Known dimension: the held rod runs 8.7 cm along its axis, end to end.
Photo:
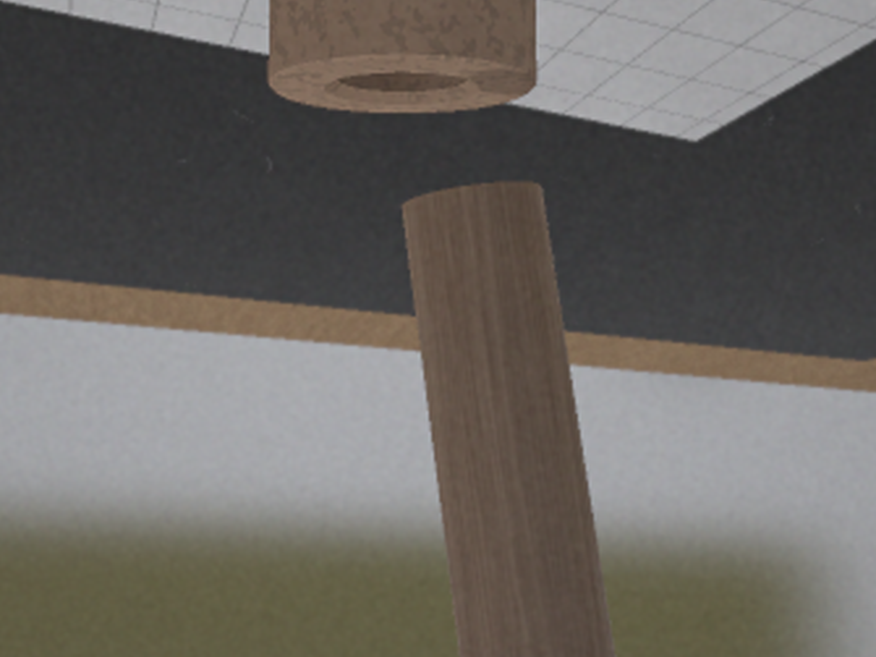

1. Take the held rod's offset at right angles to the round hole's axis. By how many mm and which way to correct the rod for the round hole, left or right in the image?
7.1 mm left
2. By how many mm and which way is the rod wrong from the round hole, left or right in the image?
7.1 mm right
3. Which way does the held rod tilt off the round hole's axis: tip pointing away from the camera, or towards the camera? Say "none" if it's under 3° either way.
away
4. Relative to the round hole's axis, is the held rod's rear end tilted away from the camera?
no
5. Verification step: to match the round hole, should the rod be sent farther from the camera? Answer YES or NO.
YES
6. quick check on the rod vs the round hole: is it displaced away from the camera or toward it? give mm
toward the camera, 6.8 mm
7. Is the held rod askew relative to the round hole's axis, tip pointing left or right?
left
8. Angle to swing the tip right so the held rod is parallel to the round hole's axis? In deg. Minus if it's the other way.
+7
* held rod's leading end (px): [471, 197]
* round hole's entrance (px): [402, 89]
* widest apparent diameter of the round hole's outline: 133 px
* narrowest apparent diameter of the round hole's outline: 27 px
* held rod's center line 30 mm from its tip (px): [516, 512]
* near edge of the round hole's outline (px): [400, 75]
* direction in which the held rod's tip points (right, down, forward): [-0.13, -0.98, 0.18]
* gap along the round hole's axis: 12.3 mm
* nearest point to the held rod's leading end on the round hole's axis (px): [402, 203]
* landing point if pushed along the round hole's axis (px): [470, 75]
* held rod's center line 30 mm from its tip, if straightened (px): [473, 509]
